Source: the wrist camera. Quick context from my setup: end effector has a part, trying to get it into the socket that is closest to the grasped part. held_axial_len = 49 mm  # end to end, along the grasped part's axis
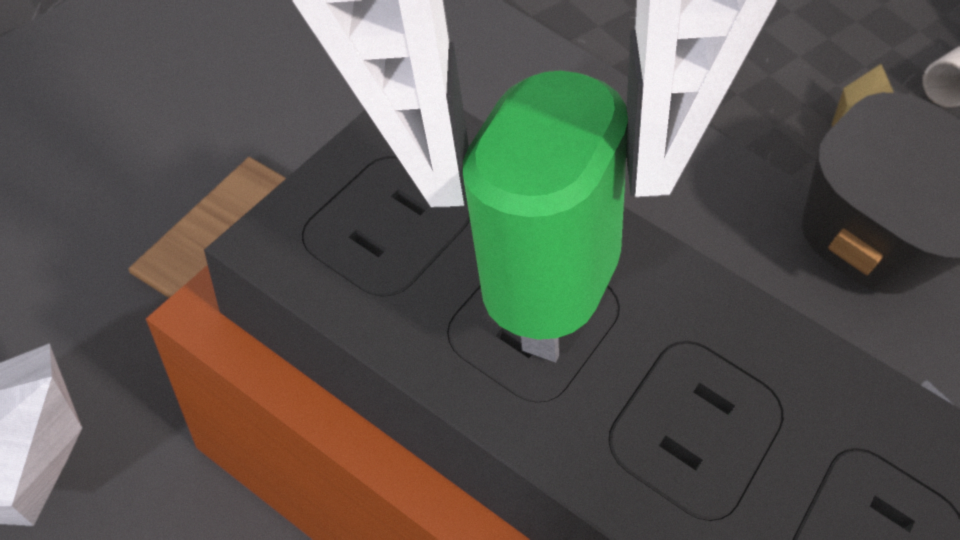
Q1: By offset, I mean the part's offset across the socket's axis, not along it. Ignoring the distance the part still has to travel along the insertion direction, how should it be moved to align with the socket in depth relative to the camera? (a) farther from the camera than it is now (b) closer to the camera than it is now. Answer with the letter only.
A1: a

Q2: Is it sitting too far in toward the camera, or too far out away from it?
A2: Too far in toward the camera

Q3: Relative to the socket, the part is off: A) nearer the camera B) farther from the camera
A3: A

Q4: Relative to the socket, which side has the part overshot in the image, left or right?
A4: Right

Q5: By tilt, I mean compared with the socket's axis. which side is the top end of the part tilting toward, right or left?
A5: left

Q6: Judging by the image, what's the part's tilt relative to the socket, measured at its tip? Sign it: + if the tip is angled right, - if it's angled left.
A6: 12°

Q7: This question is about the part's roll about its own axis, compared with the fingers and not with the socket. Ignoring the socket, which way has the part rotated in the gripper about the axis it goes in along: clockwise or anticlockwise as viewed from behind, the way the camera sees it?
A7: clockwise

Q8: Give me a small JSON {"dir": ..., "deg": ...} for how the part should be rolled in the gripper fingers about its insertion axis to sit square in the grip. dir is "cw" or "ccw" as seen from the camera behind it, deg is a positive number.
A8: {"dir": "ccw", "deg": 25}

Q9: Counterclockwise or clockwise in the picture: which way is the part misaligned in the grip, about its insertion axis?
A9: clockwise

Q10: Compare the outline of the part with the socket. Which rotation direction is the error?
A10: Counterclockwise
